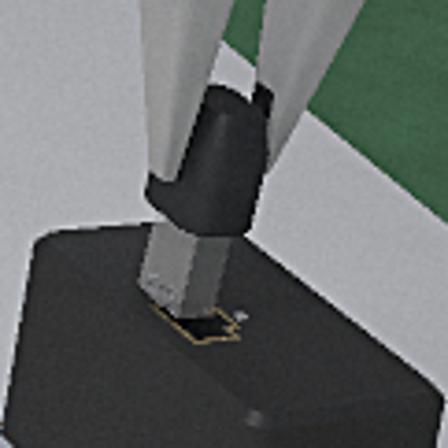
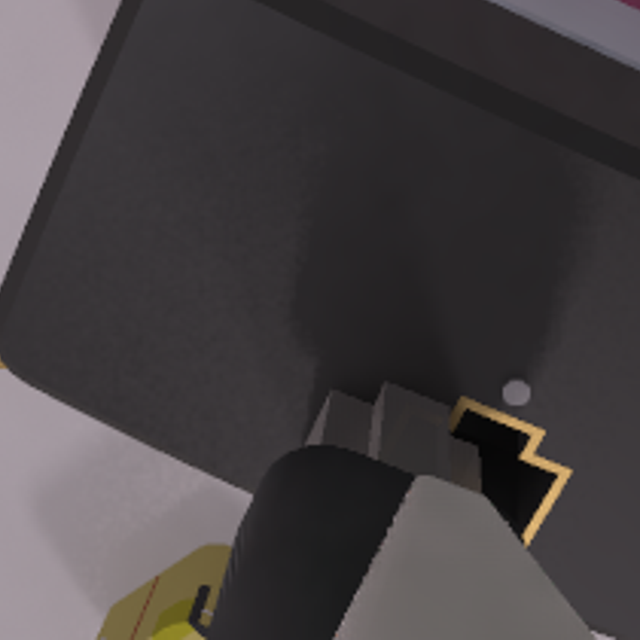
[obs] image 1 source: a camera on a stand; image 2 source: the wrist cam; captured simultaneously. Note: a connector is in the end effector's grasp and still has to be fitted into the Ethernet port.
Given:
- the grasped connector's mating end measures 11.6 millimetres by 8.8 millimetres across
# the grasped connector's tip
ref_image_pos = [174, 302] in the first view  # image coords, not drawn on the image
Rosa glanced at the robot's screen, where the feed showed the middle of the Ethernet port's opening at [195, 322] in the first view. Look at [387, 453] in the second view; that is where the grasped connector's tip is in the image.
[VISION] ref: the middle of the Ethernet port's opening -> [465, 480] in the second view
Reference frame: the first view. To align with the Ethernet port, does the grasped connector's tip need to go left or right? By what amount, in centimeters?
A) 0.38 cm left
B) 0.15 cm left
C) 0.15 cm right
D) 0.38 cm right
D
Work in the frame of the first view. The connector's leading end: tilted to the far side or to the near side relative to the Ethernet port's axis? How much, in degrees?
Near side, 1°
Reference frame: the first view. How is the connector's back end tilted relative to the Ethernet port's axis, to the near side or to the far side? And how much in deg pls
Far side, 1°
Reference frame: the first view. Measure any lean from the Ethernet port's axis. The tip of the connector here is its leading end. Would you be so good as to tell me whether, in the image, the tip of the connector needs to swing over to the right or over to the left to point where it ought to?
It needs to swing 3° over to the right.
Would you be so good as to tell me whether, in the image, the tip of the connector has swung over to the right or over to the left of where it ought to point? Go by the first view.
It has swung 3° over to the left.
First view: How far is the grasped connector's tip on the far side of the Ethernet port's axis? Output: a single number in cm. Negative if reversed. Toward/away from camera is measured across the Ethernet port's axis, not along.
0.50
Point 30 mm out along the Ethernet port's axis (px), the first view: [228, 144]
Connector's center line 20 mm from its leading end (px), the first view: [203, 185]
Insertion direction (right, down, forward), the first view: [-0.19, 0.95, 0.24]
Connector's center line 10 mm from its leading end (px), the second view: [382, 515]
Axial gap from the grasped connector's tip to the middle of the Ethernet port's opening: 0.05 cm
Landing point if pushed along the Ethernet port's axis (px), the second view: [388, 450]
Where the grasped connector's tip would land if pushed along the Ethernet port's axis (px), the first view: [173, 305]
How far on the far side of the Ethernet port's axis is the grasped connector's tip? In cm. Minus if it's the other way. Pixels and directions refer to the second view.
-0.20
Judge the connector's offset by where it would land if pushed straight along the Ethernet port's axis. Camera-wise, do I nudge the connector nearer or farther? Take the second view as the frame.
farther
